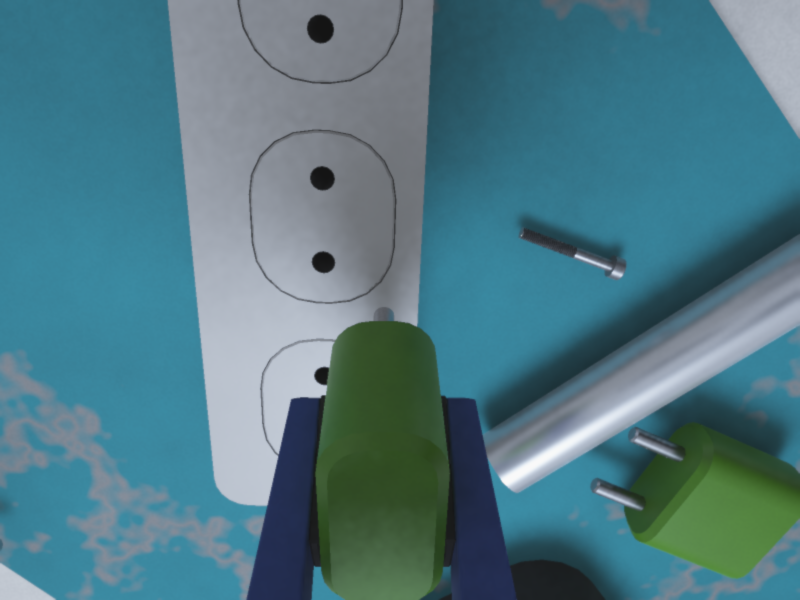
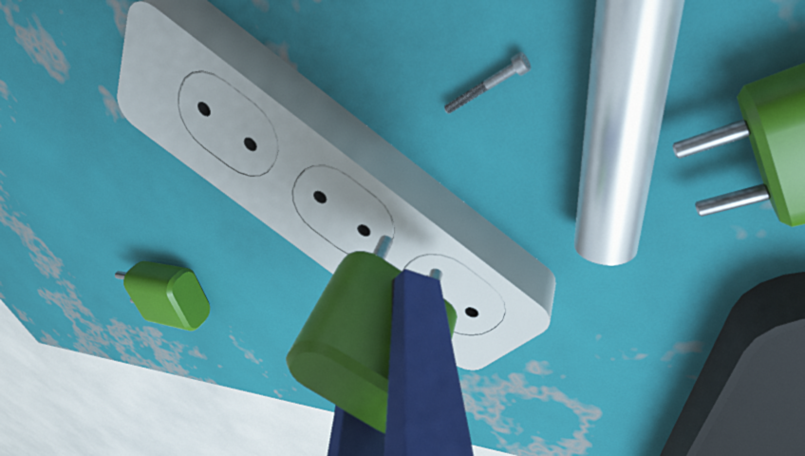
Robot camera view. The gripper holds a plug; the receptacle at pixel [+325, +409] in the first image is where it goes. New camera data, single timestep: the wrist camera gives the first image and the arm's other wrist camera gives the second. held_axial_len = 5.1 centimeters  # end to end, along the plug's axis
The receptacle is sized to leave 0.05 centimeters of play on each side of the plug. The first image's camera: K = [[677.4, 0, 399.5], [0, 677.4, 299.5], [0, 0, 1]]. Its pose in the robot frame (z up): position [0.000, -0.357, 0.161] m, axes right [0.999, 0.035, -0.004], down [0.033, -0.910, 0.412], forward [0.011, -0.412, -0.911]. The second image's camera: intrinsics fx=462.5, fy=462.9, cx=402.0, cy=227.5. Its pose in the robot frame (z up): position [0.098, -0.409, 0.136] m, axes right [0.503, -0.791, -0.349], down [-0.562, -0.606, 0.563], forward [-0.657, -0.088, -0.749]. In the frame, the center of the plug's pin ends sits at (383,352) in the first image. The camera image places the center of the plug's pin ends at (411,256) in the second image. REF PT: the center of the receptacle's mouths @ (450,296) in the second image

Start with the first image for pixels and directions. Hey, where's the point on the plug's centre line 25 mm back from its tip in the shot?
(383,426)

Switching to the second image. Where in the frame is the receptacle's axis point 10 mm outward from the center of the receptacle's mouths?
(443,316)

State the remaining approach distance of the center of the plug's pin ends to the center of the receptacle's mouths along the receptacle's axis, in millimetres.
10.6 mm

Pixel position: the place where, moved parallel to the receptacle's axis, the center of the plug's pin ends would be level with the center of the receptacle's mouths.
(422,236)

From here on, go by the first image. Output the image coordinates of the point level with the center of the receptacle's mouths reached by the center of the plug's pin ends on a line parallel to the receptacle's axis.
(384,330)

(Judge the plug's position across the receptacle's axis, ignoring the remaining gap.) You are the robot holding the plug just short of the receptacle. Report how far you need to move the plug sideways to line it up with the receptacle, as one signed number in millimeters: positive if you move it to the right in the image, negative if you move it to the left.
-11.7 mm

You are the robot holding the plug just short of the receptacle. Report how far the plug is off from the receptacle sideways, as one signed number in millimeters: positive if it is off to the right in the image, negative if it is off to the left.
+11.7 mm

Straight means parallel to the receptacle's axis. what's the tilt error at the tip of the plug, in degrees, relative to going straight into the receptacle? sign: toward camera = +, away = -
+4°

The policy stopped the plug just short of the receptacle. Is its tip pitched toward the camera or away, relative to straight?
Its tip is pitched toward the camera.

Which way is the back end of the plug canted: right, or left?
It's canted right.

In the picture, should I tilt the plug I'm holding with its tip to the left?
No

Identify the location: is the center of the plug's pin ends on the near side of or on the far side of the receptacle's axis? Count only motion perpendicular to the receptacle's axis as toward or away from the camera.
near side

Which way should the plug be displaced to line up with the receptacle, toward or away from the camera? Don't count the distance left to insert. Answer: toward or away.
away

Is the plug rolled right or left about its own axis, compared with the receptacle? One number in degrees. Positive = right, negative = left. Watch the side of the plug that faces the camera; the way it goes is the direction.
-1

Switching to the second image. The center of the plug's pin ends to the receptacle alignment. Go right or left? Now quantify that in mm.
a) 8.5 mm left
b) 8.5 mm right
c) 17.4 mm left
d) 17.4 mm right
d

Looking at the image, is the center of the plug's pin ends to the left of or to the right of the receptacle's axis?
left

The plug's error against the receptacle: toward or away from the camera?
Toward

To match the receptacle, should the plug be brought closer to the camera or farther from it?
Farther
